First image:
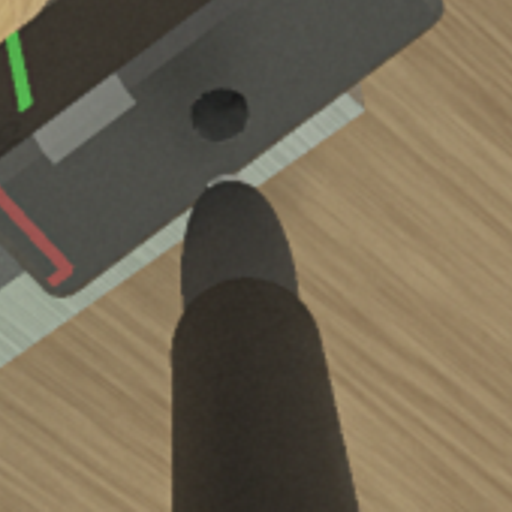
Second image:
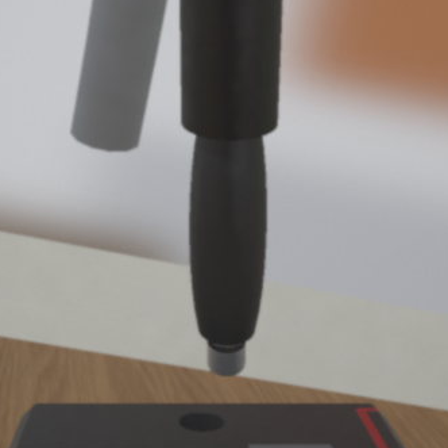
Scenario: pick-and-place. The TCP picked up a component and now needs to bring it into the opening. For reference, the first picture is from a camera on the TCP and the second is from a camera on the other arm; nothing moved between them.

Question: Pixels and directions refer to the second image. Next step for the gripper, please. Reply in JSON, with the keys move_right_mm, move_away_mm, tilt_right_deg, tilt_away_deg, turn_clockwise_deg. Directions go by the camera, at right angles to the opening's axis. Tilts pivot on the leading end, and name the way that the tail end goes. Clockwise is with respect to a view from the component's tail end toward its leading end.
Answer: {"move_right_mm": -2.6, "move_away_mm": -3.7, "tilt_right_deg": 0, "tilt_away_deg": 18, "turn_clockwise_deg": 0}
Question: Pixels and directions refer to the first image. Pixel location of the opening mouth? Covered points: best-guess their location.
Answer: (219, 115)
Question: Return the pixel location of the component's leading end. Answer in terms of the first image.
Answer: (229, 199)
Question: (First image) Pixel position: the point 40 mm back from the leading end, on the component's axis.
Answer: (256, 437)
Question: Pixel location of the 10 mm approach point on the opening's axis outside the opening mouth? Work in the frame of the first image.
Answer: (247, 186)
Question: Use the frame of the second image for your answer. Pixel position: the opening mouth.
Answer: (201, 421)
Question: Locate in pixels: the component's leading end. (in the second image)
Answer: (226, 364)
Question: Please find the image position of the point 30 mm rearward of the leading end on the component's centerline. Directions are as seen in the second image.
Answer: (229, 108)
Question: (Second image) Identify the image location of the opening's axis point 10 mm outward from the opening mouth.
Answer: (202, 327)
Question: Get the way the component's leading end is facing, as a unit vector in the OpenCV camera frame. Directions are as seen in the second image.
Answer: [0.01, 0.94, 0.34]
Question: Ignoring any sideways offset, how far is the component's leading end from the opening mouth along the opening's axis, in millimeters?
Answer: 4.8 mm
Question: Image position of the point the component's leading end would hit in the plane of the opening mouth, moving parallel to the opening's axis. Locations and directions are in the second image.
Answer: (225, 407)
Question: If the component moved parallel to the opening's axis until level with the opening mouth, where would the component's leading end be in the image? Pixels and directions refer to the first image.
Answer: (216, 165)
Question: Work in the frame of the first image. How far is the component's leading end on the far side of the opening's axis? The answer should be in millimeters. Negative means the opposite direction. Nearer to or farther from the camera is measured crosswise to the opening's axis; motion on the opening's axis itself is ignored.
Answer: 4.2
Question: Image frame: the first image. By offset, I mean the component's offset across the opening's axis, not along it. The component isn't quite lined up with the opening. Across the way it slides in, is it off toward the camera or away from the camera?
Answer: away
